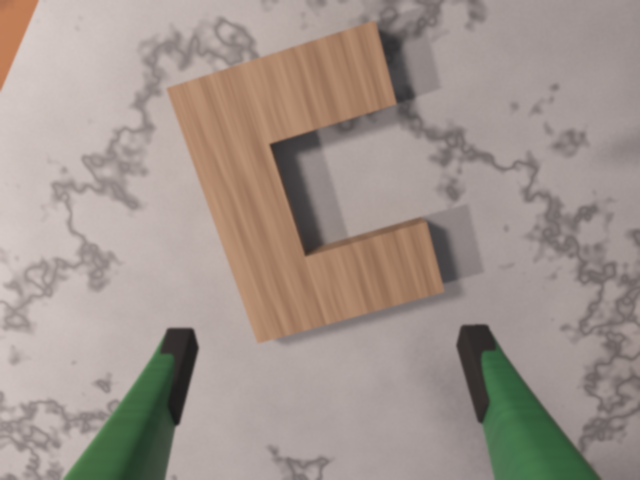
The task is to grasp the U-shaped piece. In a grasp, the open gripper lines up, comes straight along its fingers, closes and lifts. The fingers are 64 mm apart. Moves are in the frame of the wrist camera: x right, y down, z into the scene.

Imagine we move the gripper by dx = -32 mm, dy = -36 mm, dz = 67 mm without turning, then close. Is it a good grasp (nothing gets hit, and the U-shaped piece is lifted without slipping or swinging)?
Yes.
